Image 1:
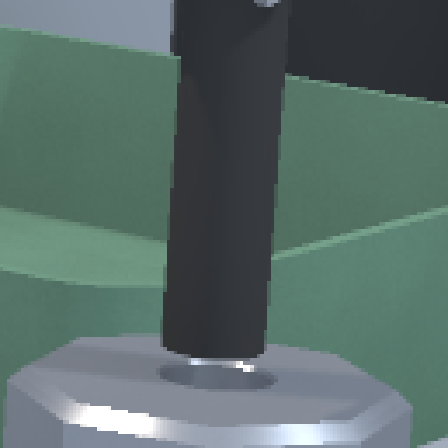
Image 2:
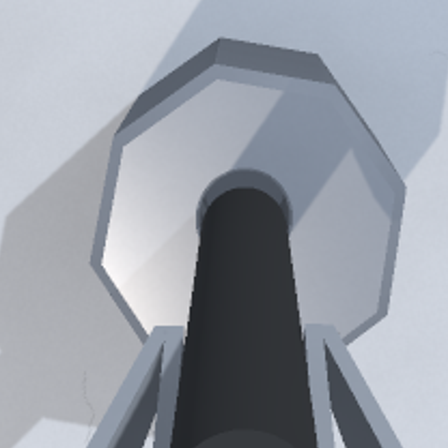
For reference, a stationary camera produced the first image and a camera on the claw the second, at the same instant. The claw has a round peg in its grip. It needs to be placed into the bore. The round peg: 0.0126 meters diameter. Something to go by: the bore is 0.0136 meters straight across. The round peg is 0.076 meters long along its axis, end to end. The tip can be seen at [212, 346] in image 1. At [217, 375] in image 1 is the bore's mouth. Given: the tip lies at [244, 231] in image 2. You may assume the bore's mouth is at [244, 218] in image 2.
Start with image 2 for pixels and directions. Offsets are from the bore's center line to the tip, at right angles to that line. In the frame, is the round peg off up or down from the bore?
down
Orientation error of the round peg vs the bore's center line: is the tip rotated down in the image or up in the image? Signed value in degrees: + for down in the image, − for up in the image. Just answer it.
0.0
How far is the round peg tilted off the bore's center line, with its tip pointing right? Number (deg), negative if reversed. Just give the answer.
0.0
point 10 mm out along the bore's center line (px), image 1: [222, 295]
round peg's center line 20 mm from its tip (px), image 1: [223, 185]
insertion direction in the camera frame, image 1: [-0.04, 0.98, 0.20]
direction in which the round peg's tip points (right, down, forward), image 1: [-0.04, 0.98, 0.20]
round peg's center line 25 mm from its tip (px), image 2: [244, 289]
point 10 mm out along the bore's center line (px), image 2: [244, 237]
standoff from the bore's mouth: 3.7 mm
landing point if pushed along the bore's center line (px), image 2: [244, 224]
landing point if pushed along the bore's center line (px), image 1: [210, 376]
